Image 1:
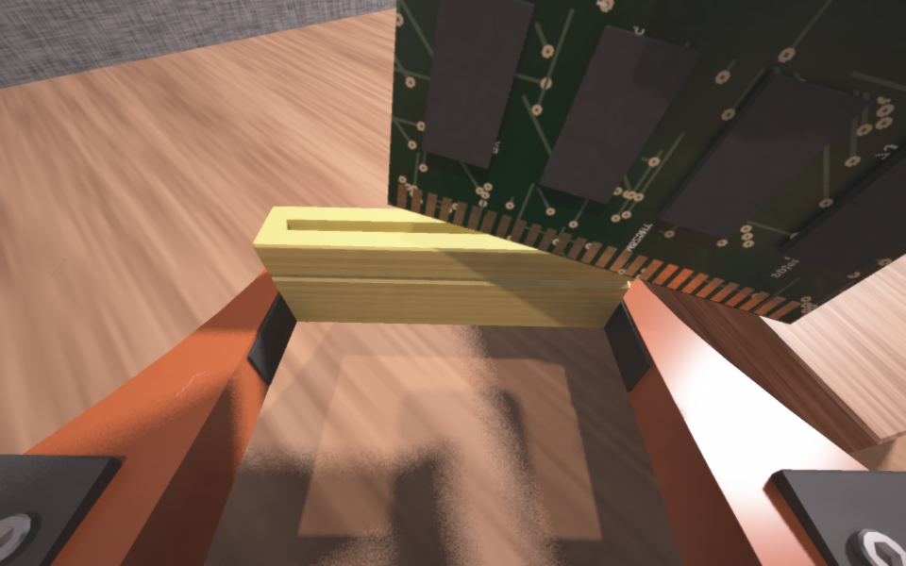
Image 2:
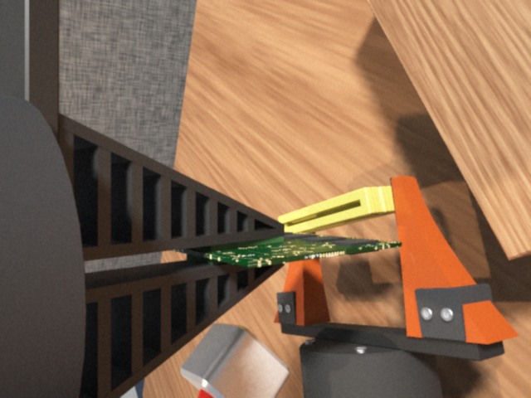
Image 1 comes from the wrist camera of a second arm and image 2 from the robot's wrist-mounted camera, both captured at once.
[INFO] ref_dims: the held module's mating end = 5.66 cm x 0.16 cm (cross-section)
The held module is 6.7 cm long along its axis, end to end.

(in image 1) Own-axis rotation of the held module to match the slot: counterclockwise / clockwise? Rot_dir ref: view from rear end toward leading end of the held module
counterclockwise

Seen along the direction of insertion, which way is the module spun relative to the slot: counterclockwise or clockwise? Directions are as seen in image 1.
It's spun clockwise.

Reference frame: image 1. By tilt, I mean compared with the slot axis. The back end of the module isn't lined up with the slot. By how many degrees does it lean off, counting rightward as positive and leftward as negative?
+9°

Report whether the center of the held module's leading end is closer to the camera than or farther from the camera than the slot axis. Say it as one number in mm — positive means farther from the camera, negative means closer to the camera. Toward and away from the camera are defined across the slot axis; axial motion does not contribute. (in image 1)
-8

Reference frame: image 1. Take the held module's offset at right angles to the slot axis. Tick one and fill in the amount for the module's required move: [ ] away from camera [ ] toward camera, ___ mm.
Away from camera, 8 mm

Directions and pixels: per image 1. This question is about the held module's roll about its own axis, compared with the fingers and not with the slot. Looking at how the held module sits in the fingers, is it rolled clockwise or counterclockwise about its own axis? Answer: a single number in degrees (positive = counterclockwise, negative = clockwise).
0

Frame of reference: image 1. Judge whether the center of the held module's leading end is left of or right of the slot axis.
right

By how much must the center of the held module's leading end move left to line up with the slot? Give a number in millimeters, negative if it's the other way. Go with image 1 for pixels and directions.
21

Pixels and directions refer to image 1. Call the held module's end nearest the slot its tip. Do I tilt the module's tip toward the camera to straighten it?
No.
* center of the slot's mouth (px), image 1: (452, 228)
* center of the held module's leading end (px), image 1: (585, 261)
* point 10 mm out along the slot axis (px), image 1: (453, 177)
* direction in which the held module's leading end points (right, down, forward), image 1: [-0.18, 0.64, 0.74]
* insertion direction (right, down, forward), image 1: [-0.02, 0.64, 0.77]
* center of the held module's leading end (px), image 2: (338, 238)
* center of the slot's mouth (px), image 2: (316, 215)
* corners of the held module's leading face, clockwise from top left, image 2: (291, 231), (400, 241), (400, 246), (291, 235)
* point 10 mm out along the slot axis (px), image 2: (298, 217)
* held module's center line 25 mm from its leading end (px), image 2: (294, 242)
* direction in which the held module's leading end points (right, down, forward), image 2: [0.77, 0.00, 0.64]
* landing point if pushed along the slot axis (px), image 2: (348, 236)
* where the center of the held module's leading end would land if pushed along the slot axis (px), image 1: (574, 285)

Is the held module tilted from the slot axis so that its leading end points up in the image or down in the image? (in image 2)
down
